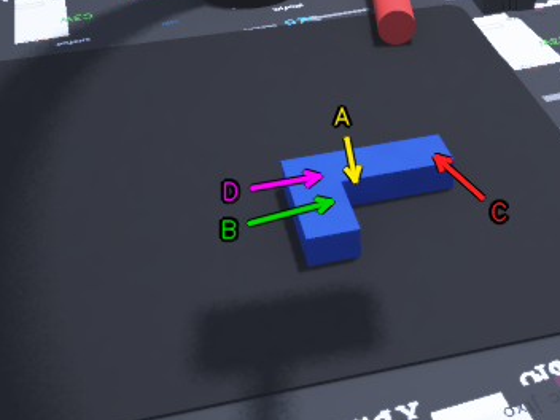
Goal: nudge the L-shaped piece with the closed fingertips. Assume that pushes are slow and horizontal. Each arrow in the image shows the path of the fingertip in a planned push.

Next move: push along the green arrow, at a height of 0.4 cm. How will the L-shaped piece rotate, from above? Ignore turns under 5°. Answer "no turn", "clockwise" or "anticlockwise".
no turn
